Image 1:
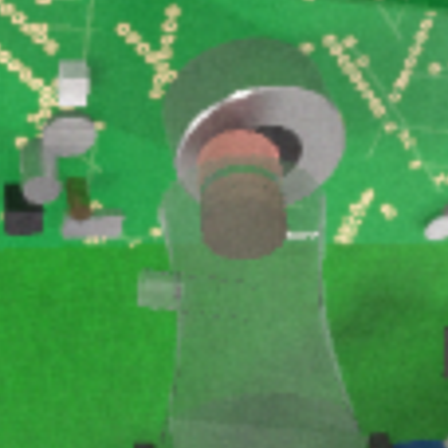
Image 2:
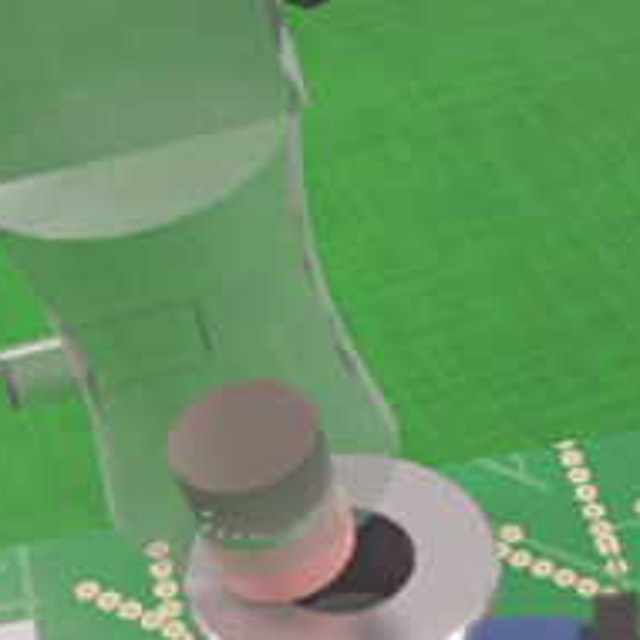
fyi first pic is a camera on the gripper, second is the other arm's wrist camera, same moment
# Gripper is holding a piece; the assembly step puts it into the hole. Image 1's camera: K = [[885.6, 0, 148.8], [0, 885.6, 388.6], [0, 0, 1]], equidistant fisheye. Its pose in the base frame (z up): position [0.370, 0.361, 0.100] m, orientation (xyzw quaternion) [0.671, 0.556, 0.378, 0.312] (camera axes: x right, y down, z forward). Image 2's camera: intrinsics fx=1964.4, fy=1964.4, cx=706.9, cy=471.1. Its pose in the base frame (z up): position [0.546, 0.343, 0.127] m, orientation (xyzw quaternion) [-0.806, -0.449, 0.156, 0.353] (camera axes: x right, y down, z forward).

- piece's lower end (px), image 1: (238, 158)
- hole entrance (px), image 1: (262, 156)
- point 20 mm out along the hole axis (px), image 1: (303, 271)
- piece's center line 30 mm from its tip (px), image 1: (254, 354)
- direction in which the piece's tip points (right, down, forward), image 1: [0.00, -0.86, 0.51]
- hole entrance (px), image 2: (343, 559)
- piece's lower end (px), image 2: (285, 547)
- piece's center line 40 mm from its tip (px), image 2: (125, 127)
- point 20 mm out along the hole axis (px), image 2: (324, 358)
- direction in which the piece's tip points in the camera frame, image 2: [0.07, 0.64, 0.76]
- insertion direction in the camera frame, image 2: [-0.07, 0.71, 0.70]
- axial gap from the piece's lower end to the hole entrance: 1.5 mm
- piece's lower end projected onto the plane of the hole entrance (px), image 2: (287, 561)
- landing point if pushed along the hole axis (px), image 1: (235, 150)
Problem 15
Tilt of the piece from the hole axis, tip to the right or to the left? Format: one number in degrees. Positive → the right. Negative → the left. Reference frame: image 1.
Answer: 9
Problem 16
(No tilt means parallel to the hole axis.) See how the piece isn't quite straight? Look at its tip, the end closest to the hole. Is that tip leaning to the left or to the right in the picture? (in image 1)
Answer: Right
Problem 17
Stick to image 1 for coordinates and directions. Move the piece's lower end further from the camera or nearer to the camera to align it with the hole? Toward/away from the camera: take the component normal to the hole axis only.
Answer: further
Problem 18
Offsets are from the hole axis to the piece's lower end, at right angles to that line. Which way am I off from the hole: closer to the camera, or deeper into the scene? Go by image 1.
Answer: Closer to the camera.
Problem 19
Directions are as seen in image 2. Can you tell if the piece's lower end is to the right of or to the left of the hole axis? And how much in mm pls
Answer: left, 4.0 mm
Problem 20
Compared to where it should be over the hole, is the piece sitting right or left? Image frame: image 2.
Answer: left
